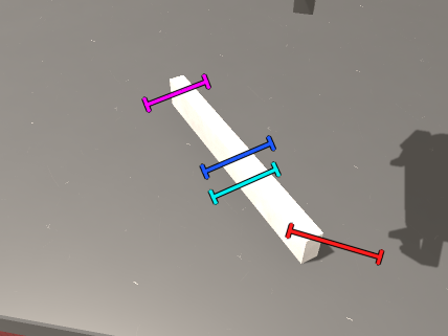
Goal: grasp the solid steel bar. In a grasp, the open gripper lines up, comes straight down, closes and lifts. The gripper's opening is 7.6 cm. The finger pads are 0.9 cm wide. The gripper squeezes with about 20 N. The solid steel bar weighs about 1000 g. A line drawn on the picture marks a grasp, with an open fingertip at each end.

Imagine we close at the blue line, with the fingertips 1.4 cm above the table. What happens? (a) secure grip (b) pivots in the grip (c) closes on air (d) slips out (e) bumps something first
a
